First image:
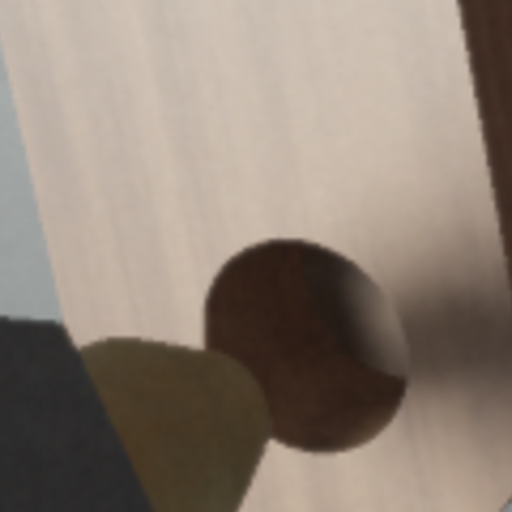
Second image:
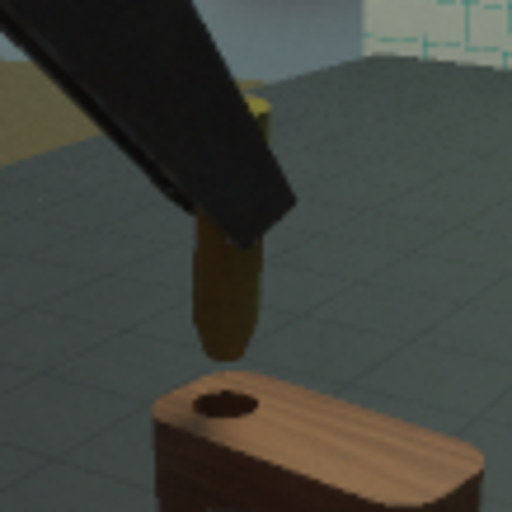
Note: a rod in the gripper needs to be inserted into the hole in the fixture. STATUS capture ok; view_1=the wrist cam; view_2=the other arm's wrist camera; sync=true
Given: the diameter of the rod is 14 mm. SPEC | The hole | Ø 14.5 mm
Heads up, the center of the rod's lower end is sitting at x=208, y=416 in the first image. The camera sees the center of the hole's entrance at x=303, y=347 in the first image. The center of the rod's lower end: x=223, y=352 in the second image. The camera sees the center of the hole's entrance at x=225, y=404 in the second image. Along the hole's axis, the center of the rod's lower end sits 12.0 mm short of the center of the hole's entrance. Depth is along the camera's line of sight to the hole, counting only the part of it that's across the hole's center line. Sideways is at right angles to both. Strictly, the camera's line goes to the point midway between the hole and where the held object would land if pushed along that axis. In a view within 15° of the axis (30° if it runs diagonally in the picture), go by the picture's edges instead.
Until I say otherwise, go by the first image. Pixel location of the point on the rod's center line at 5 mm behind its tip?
x=167, y=438
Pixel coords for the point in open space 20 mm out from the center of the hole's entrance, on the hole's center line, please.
x=140, y=465
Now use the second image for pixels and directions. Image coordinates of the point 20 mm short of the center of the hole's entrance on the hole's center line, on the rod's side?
x=223, y=317
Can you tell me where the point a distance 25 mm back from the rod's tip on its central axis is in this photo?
x=228, y=244
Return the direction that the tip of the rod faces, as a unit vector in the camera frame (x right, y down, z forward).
[-0.02, 0.82, 0.58]
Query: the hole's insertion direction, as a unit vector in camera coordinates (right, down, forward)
[0.03, 0.87, 0.49]
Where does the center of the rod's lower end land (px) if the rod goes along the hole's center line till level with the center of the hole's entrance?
x=225, y=404
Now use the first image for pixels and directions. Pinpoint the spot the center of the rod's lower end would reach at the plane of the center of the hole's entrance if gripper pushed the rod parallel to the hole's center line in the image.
x=303, y=347
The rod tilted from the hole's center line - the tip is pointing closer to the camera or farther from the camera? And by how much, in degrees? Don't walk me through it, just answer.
farther, 5°
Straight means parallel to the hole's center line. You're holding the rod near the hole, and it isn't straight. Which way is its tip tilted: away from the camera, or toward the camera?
away
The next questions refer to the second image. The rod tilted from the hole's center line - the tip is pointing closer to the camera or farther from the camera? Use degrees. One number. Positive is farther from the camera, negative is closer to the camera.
6
